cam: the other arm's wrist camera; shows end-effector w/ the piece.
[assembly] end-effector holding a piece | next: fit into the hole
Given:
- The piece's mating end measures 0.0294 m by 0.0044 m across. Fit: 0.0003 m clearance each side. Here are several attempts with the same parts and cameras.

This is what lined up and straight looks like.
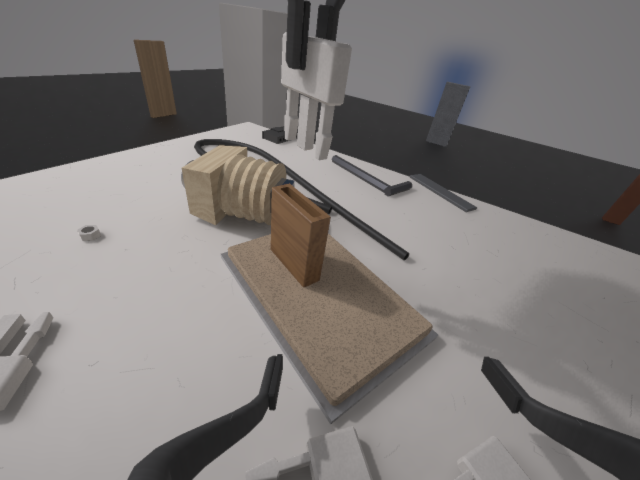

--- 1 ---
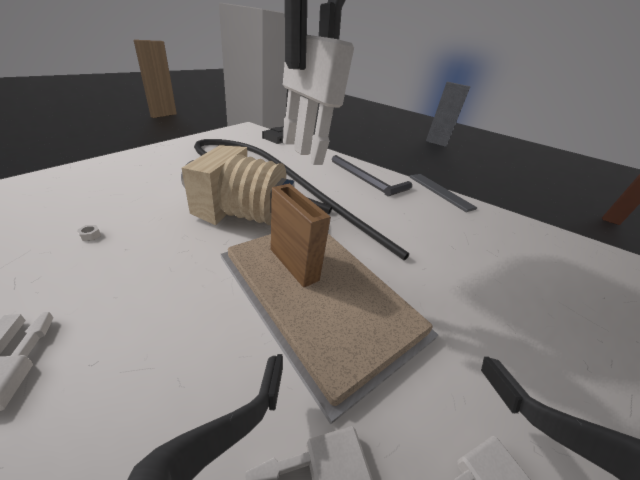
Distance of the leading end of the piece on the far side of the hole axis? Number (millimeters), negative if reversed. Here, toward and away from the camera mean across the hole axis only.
-7
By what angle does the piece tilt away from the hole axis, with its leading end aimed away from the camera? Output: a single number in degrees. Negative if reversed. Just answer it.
-3
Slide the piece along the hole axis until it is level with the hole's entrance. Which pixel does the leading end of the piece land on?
(296, 208)

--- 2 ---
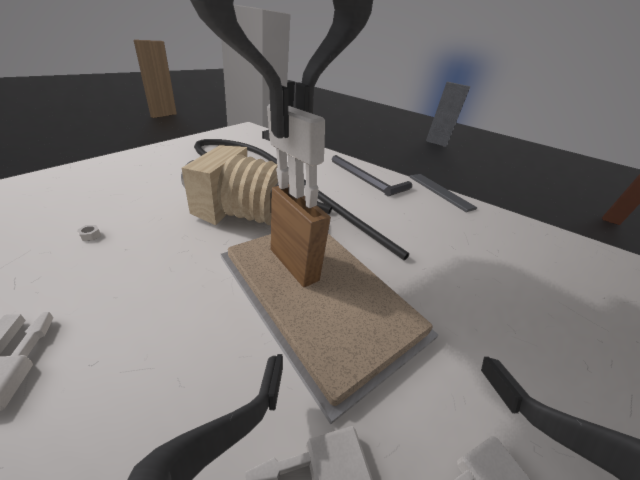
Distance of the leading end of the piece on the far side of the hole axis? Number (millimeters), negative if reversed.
3
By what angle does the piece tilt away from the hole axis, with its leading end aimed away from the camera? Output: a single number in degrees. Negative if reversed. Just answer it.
-1
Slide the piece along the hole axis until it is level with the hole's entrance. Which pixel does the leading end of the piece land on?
(296, 198)

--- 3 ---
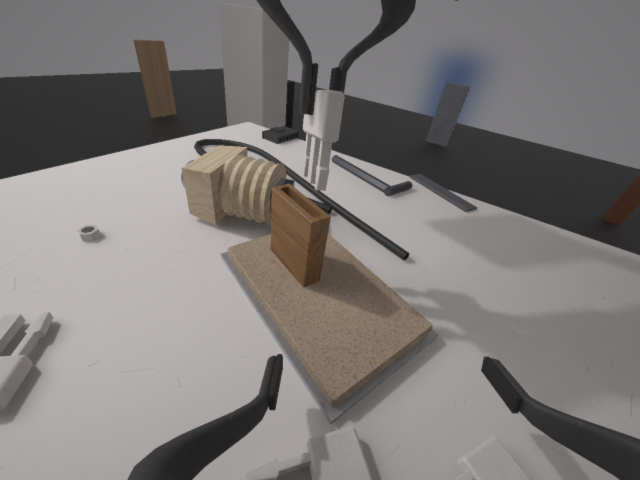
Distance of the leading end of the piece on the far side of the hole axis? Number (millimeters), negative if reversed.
3
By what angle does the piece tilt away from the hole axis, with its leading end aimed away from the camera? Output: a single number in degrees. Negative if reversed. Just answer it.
-12
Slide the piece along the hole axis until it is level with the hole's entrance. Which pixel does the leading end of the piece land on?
(311, 198)

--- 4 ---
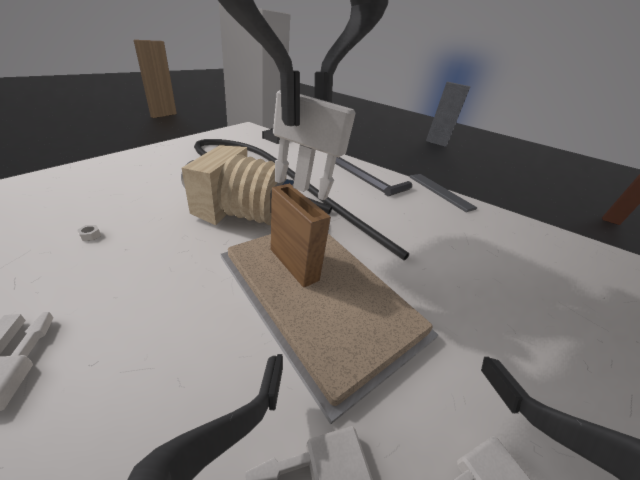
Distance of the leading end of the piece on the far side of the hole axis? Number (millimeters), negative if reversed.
0
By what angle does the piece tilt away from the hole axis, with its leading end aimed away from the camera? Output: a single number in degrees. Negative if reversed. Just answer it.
-4
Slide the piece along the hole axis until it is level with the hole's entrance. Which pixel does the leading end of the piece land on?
(299, 200)

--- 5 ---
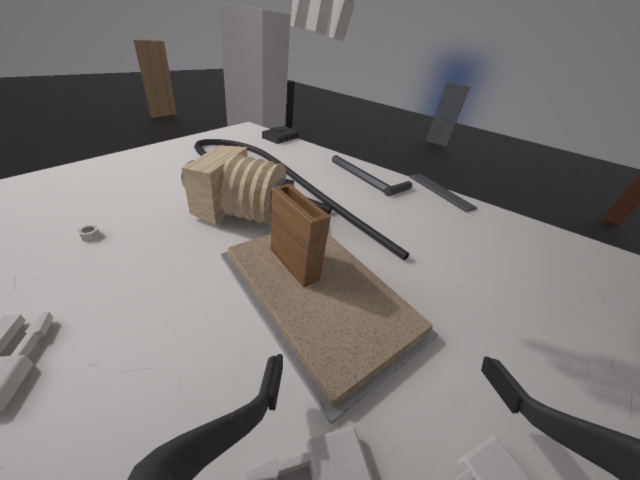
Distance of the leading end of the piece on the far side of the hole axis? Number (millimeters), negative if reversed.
0
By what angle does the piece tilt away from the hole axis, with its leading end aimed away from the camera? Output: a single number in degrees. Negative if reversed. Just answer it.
-1
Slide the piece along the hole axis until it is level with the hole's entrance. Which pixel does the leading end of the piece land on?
(299, 201)
